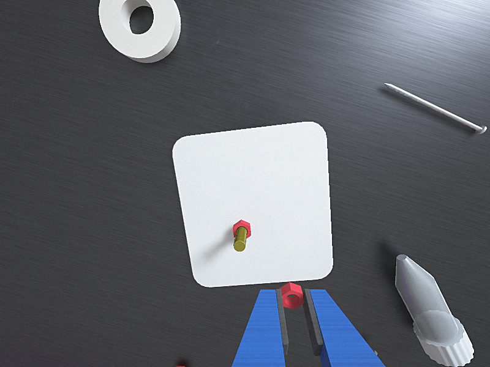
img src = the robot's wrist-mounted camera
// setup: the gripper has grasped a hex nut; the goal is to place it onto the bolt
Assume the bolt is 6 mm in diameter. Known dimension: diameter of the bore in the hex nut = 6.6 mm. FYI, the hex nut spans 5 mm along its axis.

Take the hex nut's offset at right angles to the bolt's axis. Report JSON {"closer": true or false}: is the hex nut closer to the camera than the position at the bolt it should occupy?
{"closer": false}
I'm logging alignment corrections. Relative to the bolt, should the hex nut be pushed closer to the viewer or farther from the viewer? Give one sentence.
It should be pushed closer to the viewer.
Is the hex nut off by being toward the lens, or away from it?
Away from the lens, 20.1 mm.
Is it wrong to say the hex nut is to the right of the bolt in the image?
No
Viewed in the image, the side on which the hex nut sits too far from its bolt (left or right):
Right
